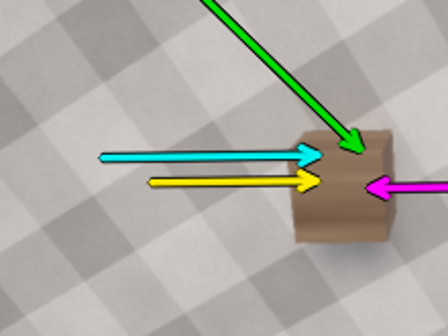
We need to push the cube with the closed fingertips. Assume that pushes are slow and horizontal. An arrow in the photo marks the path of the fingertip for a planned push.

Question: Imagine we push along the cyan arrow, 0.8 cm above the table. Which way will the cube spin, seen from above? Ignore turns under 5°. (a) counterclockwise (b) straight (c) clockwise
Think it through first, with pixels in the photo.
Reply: The push goes from [102, 157] to [317, 155].
In the photo, it goes mostly right.
The center of mass is at [345, 184].
The push's line passes above the center of mass.
Pushing right, above the center of mass, turns it clockwise.
Answer: c
